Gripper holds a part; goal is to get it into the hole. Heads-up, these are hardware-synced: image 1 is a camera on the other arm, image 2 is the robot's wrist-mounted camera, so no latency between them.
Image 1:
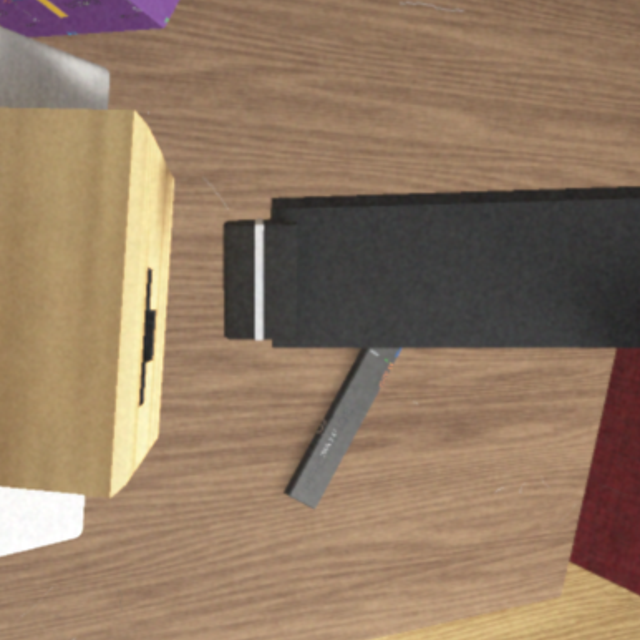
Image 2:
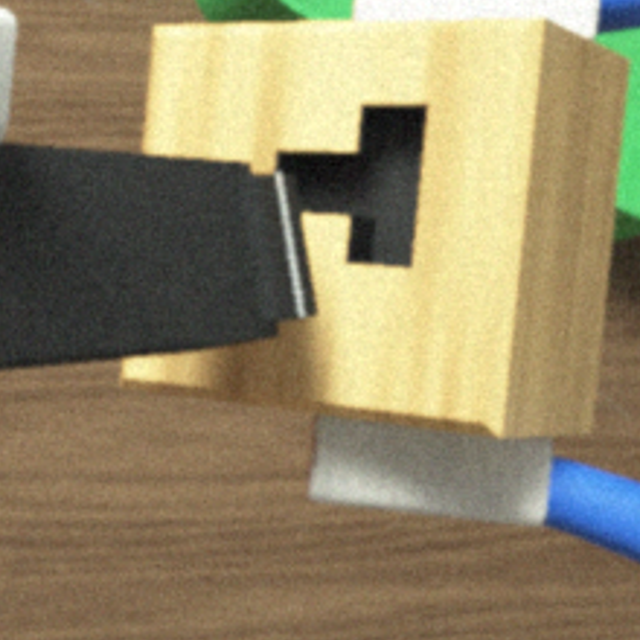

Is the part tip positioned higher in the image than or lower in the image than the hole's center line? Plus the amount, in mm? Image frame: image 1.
higher, 9.3 mm
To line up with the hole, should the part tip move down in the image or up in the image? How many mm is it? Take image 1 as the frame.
down, 9.3 mm
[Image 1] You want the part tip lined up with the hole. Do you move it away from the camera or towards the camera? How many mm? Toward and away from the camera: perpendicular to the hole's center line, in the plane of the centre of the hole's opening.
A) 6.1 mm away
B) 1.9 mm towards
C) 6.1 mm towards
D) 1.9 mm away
C
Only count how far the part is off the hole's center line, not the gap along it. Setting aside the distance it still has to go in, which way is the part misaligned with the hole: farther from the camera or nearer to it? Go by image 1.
Farther
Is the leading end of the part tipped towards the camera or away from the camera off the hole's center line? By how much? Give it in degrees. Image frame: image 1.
0°
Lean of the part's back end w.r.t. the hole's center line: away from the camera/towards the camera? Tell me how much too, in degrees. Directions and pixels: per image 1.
0°
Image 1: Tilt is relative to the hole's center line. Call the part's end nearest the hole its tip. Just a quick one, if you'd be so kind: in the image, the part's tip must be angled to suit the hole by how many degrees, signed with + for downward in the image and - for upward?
-4°
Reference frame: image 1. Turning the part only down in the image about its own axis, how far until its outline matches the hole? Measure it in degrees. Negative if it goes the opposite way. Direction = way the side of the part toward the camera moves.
-14
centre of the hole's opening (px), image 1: (149, 336)
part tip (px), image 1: (224, 272)
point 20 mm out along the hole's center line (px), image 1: (301, 346)
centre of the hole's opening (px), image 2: (344, 183)
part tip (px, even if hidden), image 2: (248, 258)
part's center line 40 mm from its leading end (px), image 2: (34, 261)
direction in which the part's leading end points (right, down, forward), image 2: [0.62, -0.04, 0.78]
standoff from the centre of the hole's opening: 9.3 mm
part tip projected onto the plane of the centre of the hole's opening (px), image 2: (287, 263)
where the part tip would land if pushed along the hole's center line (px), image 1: (157, 268)
